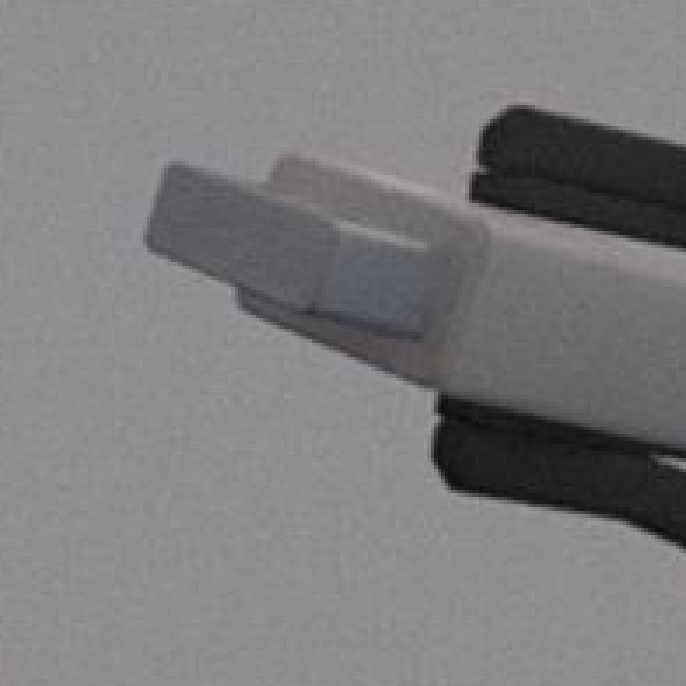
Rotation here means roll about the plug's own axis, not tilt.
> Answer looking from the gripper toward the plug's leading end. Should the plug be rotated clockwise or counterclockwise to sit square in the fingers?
Clockwise
